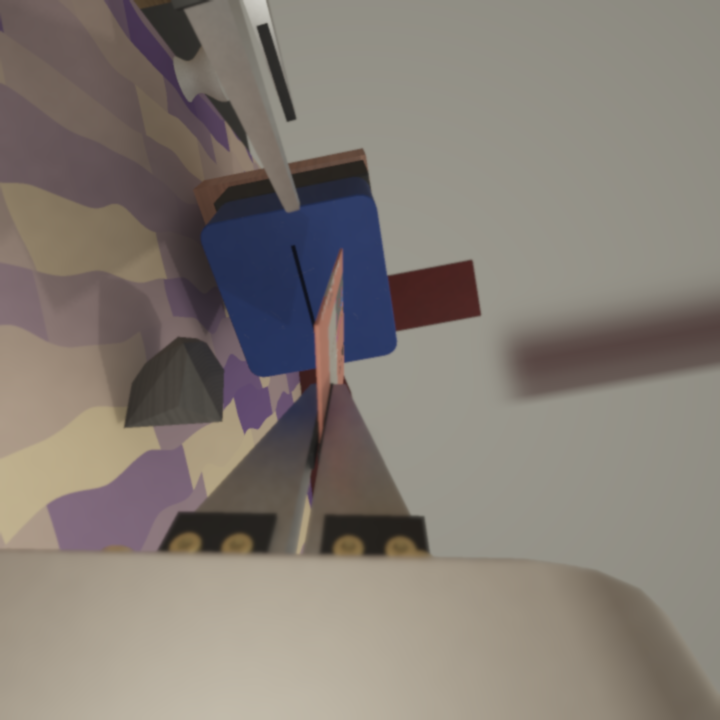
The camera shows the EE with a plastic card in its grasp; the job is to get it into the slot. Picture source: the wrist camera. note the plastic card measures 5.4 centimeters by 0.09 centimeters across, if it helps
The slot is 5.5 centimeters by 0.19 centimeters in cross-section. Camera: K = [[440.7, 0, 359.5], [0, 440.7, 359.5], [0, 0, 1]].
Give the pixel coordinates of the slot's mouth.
[308, 305]
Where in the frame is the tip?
[342, 314]
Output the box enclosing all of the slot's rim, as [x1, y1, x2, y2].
[290, 246, 324, 356]
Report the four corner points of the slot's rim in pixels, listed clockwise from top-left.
[290, 246], [295, 246], [324, 355], [320, 356]
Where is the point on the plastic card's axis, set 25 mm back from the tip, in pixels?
[338, 336]
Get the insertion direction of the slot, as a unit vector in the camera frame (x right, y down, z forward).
[-0.06, -0.54, 0.84]
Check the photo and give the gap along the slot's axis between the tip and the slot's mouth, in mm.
12
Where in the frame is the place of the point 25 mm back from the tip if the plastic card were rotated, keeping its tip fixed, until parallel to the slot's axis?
[344, 344]
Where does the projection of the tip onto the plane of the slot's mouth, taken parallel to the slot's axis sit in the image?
[341, 302]
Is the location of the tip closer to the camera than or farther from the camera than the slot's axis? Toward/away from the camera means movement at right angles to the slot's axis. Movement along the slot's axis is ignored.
Closer
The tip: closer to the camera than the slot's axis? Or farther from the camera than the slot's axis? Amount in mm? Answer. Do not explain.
2 mm closer
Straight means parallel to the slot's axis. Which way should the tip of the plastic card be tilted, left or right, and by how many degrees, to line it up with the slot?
Left, 5.2 degrees
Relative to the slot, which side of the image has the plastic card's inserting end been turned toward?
Right
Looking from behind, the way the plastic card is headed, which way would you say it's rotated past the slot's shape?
Clockwise.
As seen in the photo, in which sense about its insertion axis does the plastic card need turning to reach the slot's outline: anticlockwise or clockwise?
anticlockwise
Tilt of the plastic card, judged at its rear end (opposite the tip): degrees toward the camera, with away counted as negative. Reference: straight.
7.6°
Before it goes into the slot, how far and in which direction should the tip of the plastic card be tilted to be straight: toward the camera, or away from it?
7.6° toward the camera
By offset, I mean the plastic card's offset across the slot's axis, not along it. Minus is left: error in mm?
14 mm
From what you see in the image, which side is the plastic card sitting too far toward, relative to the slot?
The right
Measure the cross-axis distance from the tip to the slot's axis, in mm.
14
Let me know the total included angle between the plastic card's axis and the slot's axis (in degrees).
9.2
